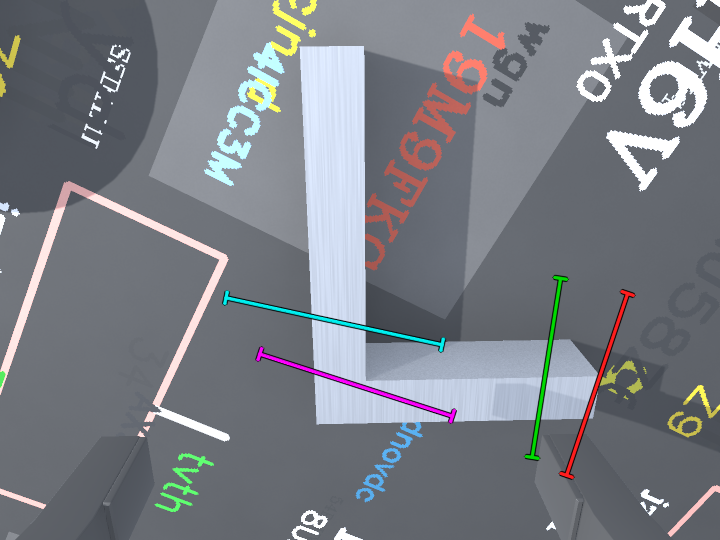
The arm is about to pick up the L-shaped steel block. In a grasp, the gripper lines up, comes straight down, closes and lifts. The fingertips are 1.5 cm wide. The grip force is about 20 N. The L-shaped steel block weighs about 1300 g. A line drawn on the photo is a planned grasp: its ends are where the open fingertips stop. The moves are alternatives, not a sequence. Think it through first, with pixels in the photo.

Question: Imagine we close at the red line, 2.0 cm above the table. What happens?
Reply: Open fingertips: (566, 475) and (627, 293)
Way in: clear.
The fingers overlap it by 1.2 cm from their tips.
They meet a corner or a slope.
That's too steep for friction to hold.
Answer: It slips out as the fingers close.

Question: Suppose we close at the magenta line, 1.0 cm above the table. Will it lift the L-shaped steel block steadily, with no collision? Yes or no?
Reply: Open fingertips: (259, 354) and (452, 416)
Way in: clear.
The fingers overlap it by 2.2 cm from their tips.
They meet a corner or a slope.
That's too steep for friction to hold.
Answer: No
